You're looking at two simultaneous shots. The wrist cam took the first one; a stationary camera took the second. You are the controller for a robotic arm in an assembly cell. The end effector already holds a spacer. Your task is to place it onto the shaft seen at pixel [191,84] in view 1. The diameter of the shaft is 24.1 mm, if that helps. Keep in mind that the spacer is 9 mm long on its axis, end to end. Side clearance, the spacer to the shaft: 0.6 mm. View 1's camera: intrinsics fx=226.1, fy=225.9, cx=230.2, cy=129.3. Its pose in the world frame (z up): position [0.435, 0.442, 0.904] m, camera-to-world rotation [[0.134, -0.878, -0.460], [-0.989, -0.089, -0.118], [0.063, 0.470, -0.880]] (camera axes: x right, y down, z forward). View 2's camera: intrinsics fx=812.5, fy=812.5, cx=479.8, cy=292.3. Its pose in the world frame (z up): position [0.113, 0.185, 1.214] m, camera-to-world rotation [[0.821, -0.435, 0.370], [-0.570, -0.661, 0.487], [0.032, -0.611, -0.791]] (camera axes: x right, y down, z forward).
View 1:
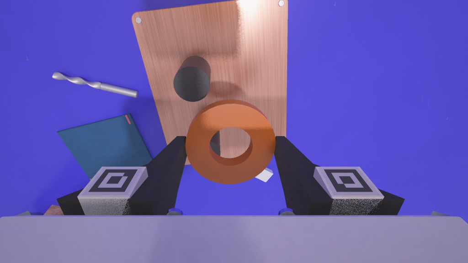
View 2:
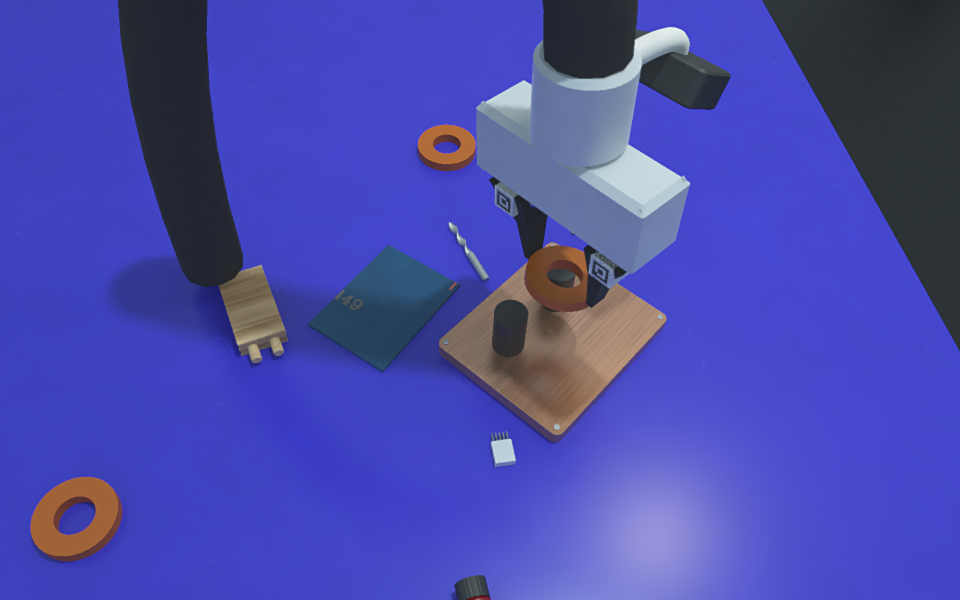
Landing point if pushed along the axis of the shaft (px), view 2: (557, 307)
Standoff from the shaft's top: 2.82 cm
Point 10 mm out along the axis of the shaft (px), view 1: (190, 89)

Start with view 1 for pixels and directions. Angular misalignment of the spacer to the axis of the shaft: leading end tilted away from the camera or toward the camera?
Away
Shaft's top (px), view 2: (560, 268)
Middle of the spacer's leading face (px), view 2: (562, 282)

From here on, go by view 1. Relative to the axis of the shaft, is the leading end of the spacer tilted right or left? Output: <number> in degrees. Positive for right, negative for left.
0

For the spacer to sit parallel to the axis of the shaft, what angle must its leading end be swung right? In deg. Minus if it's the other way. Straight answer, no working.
0
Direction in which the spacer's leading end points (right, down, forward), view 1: [-0.07, -0.39, 0.92]
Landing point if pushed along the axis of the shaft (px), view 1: (227, 120)
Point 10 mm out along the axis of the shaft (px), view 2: (561, 259)
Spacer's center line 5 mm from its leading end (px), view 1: (230, 144)
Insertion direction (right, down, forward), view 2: [-0.03, 0.61, 0.79]
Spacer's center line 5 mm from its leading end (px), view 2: (563, 277)
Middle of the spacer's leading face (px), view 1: (230, 140)

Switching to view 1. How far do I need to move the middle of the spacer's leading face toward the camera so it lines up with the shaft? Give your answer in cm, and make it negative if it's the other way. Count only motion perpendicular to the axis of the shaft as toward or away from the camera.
2.49
